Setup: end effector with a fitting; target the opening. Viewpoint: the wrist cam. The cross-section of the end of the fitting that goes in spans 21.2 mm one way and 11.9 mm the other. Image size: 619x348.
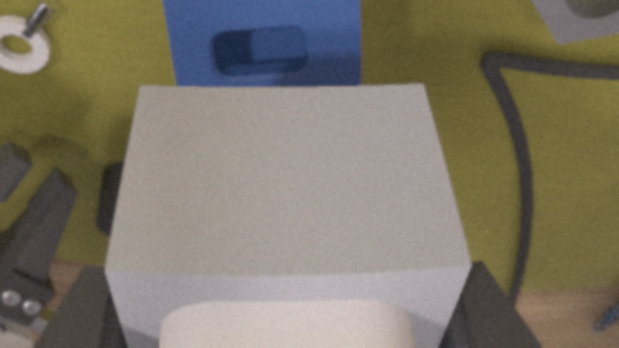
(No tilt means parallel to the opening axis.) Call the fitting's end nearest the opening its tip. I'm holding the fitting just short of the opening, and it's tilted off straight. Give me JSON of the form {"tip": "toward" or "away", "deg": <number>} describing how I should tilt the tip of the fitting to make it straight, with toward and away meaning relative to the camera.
{"tip": "away", "deg": 7.8}
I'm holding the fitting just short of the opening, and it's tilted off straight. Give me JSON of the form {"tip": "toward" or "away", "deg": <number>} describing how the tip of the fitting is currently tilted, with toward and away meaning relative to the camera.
{"tip": "toward", "deg": 7.8}
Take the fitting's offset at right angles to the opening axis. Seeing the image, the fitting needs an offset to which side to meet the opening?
The left
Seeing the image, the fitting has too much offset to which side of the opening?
The right
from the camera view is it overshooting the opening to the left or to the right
to the right
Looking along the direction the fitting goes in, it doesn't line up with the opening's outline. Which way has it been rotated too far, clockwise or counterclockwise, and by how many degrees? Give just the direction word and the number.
clockwise 5.0
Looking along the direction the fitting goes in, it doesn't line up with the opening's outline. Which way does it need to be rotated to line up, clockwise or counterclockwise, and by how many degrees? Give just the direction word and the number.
counterclockwise 5.0
